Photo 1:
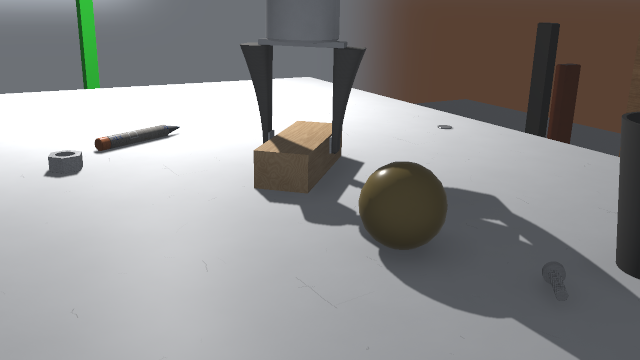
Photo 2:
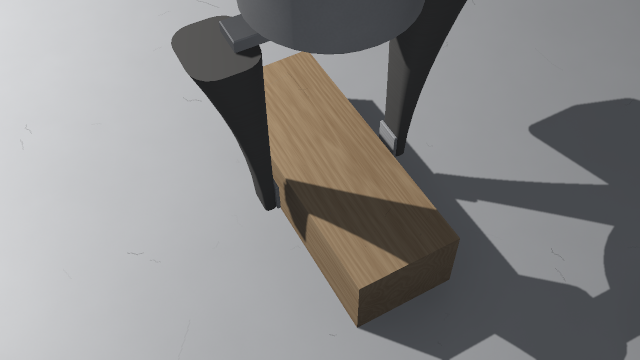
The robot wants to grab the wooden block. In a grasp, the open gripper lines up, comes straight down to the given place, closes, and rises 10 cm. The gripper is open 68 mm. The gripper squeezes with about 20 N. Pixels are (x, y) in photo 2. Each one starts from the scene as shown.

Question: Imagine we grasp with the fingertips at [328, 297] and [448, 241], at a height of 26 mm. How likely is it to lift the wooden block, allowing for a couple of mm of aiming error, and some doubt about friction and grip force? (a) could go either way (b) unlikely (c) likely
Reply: a

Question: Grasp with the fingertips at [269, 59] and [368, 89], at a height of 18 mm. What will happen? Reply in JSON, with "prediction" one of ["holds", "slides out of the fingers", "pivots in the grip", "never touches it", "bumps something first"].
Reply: {"prediction": "slides out of the fingers"}

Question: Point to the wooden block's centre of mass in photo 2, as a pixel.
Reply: [329, 176]
